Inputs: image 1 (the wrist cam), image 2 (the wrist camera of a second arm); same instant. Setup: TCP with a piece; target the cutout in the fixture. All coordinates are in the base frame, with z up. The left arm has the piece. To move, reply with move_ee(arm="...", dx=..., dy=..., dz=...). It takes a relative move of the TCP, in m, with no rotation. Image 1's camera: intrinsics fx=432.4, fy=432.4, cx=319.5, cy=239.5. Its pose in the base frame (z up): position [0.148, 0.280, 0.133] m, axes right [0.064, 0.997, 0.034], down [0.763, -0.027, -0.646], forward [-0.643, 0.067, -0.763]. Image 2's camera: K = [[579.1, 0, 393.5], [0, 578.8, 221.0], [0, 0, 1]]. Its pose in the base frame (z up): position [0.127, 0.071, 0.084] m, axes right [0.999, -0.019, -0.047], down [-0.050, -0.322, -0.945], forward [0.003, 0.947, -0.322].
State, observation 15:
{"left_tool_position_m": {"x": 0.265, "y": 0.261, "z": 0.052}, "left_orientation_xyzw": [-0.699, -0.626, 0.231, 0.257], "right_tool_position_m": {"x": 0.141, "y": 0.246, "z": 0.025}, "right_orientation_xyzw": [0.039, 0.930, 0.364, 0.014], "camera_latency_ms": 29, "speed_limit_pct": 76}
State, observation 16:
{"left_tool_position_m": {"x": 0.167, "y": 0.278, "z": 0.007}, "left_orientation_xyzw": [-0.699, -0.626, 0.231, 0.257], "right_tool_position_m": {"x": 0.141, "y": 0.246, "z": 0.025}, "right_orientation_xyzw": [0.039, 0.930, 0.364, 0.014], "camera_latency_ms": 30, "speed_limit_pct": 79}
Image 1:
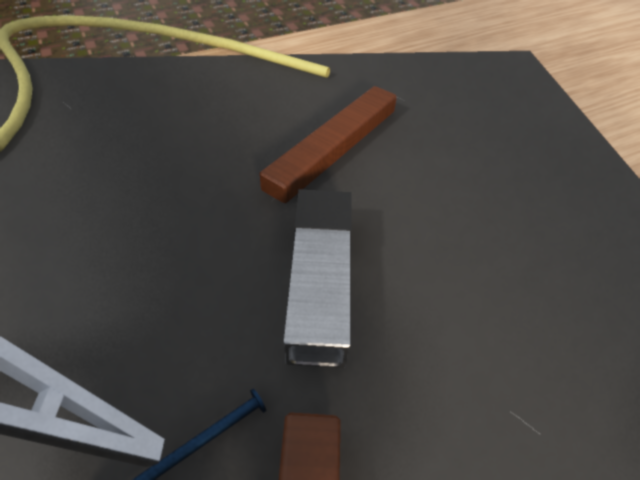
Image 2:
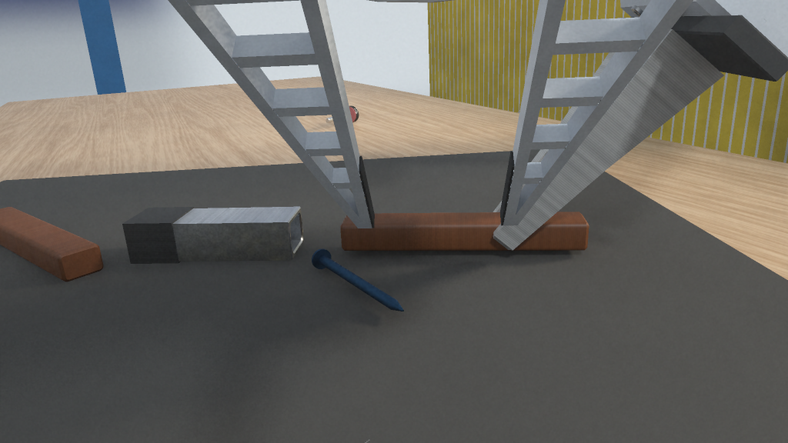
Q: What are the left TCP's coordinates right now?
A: {"x": 0.167, "y": 0.278, "z": 0.007}
